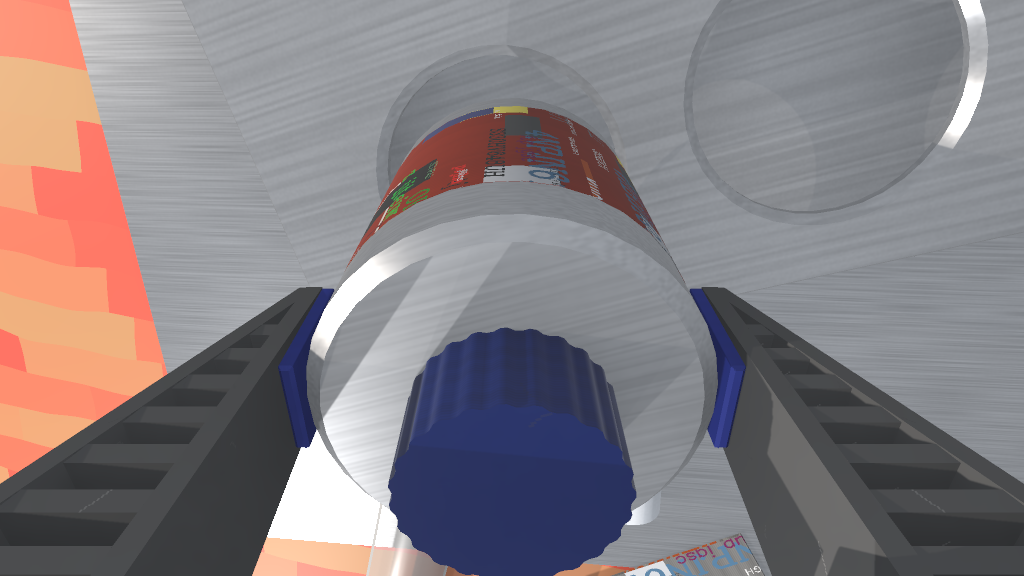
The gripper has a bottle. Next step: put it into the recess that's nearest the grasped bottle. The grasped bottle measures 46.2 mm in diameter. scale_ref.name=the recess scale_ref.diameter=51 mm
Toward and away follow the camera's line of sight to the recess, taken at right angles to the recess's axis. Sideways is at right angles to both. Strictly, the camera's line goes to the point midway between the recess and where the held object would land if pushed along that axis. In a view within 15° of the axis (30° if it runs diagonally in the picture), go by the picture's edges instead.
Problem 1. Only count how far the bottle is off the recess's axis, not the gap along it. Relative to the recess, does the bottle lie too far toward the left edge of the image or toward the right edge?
It lies too far toward the right edge.

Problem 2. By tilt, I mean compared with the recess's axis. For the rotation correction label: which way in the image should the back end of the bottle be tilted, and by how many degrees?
Left, 8°

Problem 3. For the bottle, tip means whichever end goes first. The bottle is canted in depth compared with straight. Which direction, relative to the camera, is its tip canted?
Toward the camera

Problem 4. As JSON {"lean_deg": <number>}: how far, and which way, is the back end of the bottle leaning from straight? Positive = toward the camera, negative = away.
{"lean_deg": -3}

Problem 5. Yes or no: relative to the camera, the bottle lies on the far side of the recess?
Yes

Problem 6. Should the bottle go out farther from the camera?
No

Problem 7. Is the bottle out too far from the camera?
Yes
